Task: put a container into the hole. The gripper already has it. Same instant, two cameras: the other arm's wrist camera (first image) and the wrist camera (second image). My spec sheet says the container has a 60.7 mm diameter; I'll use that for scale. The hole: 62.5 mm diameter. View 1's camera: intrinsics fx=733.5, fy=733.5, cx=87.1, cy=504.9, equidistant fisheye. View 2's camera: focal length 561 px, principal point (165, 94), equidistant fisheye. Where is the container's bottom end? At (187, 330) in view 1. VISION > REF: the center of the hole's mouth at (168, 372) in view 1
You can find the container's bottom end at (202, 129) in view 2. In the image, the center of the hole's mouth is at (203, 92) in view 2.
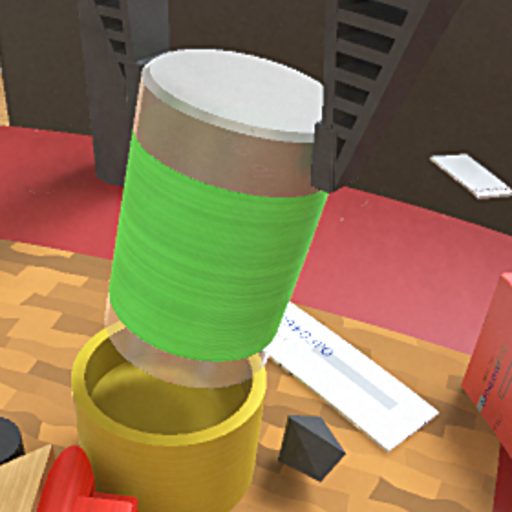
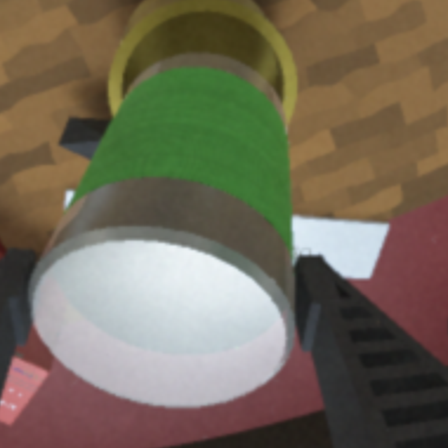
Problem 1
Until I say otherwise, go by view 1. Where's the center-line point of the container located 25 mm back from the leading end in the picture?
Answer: (201, 276)
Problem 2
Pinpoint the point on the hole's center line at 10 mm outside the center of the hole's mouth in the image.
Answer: (168, 352)
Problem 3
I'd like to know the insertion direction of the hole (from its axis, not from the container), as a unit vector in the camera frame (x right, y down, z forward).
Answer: [0.08, 0.60, 0.80]
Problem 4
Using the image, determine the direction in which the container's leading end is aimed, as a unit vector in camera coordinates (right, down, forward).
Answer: [-0.10, 0.56, 0.82]
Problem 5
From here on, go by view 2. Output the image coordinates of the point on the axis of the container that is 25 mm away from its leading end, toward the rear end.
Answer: (194, 167)
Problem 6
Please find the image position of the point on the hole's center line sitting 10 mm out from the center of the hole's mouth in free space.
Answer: (205, 101)
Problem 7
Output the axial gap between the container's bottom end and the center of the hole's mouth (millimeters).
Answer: 15.2
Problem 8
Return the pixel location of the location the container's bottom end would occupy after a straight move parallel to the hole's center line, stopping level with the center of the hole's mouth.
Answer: (200, 114)
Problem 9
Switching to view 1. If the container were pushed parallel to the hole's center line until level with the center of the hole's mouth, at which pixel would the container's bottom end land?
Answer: (187, 362)
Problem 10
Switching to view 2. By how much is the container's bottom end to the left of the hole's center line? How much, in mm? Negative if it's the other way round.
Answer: 2.3
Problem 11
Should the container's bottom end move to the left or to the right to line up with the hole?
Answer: right
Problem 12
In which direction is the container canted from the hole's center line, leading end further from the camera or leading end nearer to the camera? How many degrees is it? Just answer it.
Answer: 4 degrees nearer
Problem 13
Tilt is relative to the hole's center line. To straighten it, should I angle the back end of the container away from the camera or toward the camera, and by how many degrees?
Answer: Toward the camera, 4 degrees
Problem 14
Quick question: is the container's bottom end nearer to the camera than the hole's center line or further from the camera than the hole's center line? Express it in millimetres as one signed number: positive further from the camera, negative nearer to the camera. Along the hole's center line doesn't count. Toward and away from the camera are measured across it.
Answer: 8.8
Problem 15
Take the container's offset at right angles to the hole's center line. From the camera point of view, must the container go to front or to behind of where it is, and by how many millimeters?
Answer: To front, 8.8 mm
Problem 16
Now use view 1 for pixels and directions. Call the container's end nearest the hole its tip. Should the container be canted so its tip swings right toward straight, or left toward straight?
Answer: Right
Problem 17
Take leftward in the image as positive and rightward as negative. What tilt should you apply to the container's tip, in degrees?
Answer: -10°
